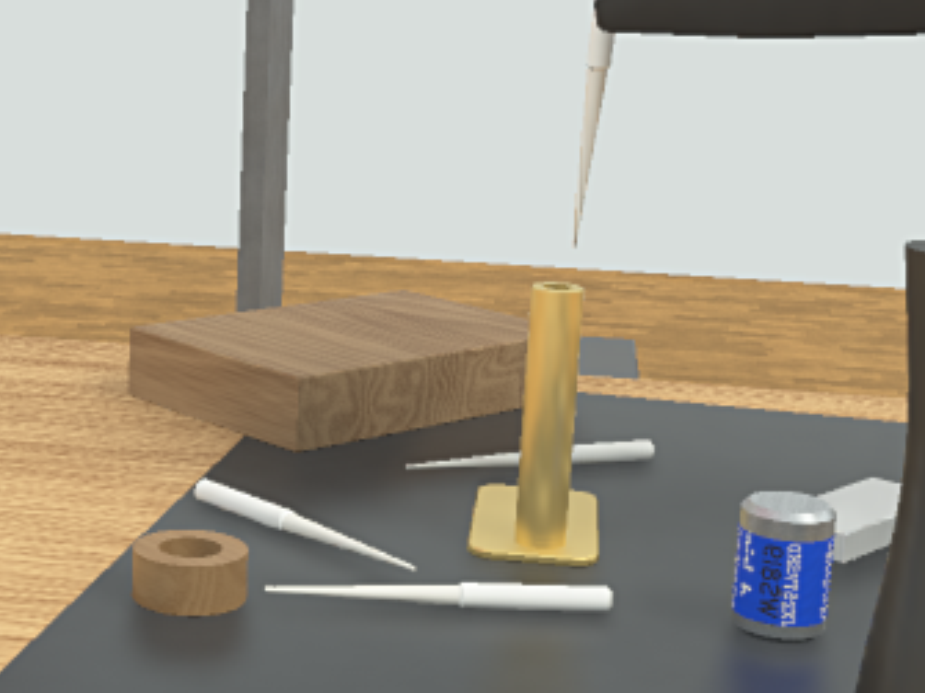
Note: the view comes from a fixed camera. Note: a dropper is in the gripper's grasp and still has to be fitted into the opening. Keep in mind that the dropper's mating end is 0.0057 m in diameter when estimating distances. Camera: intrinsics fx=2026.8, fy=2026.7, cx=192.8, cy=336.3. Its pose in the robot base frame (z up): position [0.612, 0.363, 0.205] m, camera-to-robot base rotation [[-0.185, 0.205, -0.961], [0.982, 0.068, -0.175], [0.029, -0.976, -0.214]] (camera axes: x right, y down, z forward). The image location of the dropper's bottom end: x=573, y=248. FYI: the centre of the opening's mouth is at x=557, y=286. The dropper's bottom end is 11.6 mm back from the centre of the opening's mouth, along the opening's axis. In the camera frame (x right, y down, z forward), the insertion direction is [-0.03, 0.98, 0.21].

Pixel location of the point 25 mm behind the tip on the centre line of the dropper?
x=584, y=165
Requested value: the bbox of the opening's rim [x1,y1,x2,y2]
[542, 284, 572, 289]
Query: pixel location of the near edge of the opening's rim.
x=557, y=289
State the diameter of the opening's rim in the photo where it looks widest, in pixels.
30
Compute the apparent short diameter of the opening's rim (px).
5
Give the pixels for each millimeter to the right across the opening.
3.5
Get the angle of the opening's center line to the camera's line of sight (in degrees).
80
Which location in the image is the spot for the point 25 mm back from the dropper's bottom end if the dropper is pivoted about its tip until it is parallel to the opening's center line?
x=579, y=162
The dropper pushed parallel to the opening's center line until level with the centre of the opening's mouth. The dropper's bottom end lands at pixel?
x=570, y=287
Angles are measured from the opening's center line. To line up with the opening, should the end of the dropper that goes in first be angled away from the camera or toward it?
toward
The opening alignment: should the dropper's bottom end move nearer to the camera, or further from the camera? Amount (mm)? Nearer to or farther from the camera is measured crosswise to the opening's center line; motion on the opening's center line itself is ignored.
Hard to tell from this view: probably between 5.0 mm nearer and 13.0 mm further. I'd look again from closer, or from another side.
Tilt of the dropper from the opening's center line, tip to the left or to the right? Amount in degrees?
3 degrees left
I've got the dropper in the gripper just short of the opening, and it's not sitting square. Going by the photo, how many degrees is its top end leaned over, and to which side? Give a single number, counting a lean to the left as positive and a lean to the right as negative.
-3°
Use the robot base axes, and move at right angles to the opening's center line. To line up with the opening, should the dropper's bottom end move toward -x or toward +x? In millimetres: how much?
Can't tell exactly from this view: somewhere between 8.0 mm -x and 11.0 mm +x. A closer look or another angle would help.
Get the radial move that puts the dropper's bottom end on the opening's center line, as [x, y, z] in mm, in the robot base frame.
[-0.1, -3.8, 0.0]
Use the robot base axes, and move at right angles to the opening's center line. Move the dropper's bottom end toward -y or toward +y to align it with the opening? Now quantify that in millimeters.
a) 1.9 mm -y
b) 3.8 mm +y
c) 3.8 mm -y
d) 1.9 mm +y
c
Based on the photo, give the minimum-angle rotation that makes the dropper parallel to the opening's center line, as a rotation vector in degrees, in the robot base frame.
[3, -7, 0]
